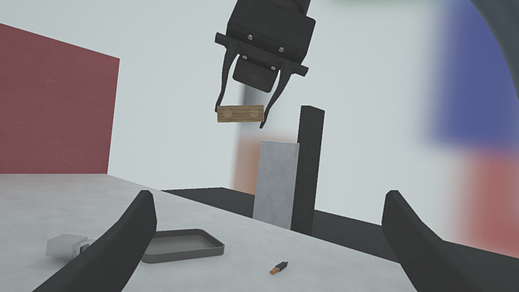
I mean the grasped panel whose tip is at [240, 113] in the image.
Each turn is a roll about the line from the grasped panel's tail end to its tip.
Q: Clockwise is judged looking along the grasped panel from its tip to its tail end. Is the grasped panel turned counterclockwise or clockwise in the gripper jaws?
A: counterclockwise
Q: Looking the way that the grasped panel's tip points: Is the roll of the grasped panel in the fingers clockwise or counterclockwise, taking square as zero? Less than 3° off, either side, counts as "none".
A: clockwise
